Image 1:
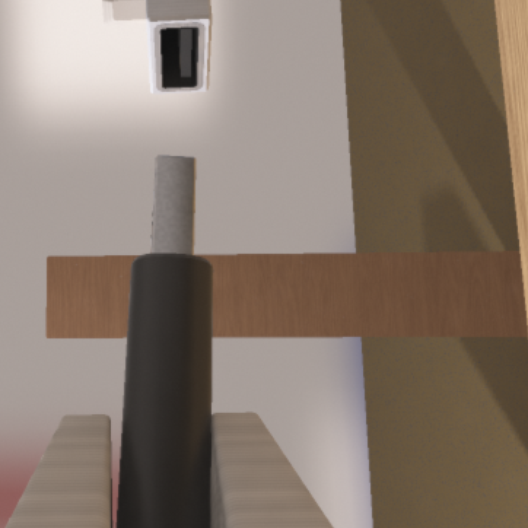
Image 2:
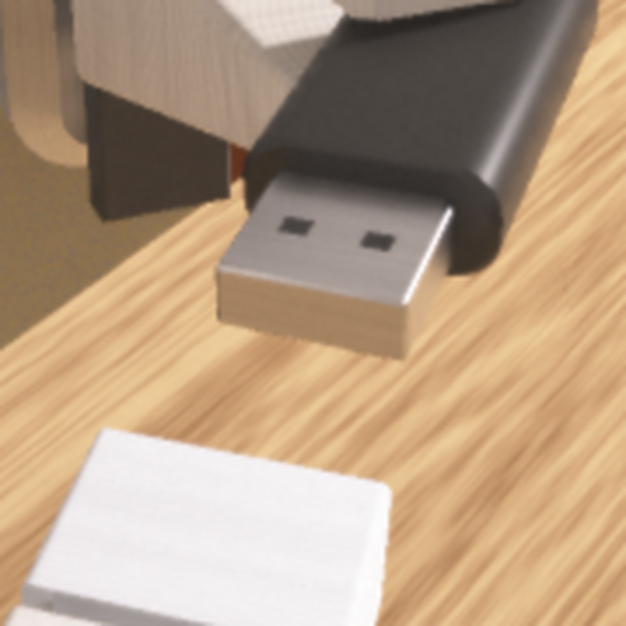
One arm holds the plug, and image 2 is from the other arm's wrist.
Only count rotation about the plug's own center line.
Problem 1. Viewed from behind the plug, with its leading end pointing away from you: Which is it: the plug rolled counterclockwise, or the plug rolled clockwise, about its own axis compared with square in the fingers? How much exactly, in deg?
counterclockwise, 1°

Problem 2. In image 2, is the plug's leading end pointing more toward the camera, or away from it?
toward
